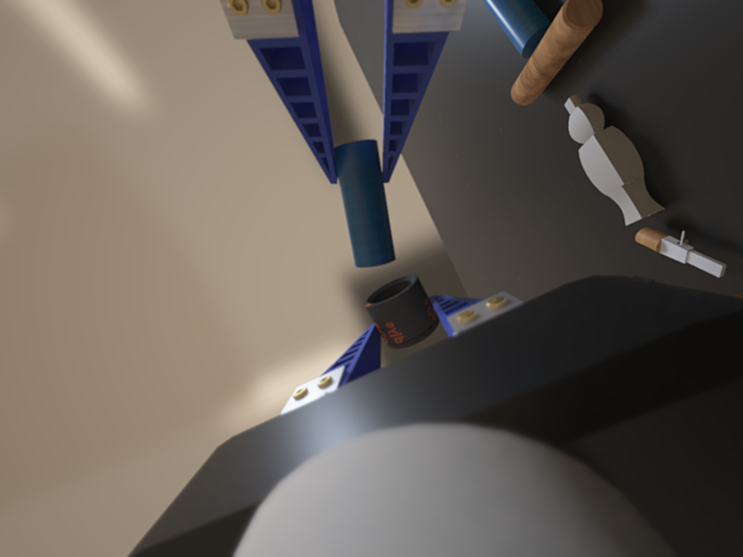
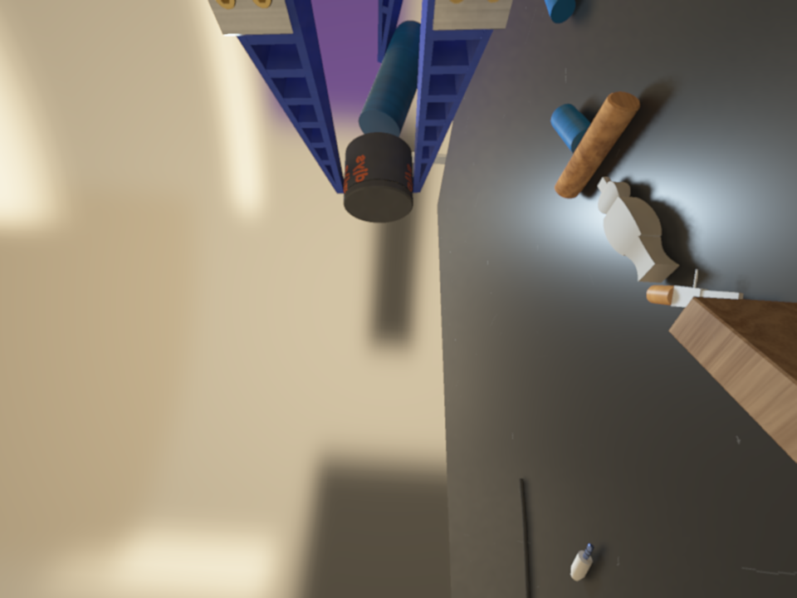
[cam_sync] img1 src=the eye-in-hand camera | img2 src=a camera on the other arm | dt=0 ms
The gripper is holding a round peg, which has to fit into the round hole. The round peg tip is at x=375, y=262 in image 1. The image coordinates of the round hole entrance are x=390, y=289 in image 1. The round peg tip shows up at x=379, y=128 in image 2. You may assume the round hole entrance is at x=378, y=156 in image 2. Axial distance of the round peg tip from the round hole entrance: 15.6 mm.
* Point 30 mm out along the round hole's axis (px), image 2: x=379, y=101
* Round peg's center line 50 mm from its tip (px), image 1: x=356, y=155
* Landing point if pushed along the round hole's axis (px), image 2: x=378, y=157
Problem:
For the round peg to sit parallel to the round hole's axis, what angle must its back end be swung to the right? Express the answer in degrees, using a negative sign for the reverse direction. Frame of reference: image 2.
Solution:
-18
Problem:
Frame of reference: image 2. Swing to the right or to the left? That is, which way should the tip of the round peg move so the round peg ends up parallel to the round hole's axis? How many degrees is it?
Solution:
Right, 18°
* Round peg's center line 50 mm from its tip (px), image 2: x=410, y=48
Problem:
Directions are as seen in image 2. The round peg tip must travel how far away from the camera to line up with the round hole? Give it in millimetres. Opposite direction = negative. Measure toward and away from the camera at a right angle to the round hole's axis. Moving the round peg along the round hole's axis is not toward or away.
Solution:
-0.8
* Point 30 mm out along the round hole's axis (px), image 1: x=361, y=236
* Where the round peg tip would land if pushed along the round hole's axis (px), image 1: x=389, y=289
